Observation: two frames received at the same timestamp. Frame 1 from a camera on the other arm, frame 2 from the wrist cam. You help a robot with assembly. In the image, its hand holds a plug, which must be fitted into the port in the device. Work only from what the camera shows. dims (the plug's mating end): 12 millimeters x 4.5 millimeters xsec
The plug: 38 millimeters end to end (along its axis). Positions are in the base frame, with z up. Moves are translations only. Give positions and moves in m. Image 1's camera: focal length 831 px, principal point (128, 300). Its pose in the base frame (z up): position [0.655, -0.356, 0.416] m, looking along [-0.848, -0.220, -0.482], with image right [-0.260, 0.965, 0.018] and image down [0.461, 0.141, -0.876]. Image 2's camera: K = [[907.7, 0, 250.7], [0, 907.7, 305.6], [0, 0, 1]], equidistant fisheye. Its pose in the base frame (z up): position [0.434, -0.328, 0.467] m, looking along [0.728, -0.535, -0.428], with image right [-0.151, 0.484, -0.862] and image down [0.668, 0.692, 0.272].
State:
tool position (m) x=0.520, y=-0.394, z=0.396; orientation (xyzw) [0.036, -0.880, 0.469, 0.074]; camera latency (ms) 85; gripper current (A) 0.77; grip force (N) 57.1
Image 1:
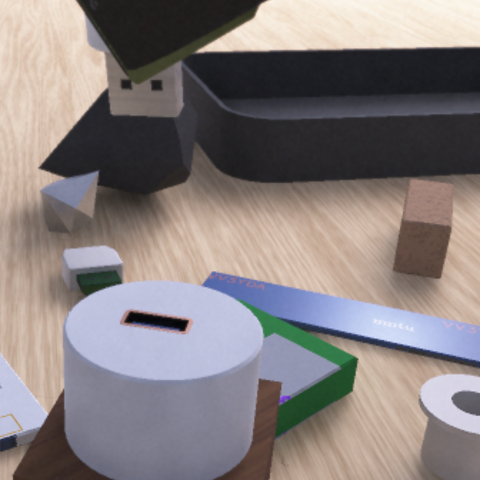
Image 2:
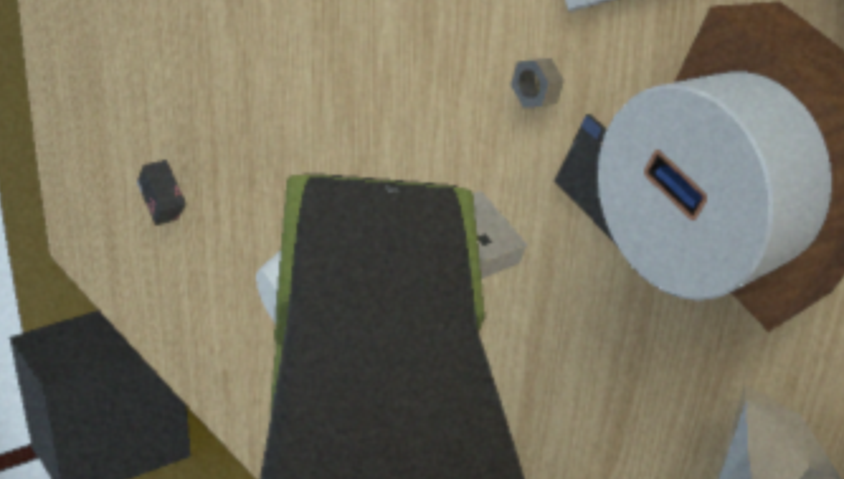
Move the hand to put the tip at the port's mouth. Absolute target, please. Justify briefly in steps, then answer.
Now at x=0.520, y=-0.394, z=0.396
Move by x=0.000, y=0.003, z=-0.042
x: 0.520 + 0.000 = 0.520
y: -0.394 + 0.003 = -0.391
z: 0.396 - 0.042 = 0.354
So: x=0.520, y=-0.391, z=0.354
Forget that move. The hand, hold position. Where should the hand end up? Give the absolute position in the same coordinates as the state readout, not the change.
x=0.520, y=-0.394, z=0.396
